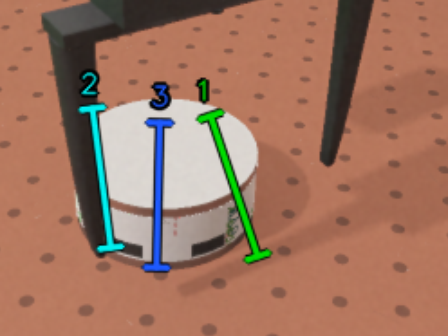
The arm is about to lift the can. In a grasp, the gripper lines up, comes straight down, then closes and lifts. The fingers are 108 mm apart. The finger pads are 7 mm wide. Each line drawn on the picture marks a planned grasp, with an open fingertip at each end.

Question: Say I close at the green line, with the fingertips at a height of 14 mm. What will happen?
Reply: It slips out as the fingers close.
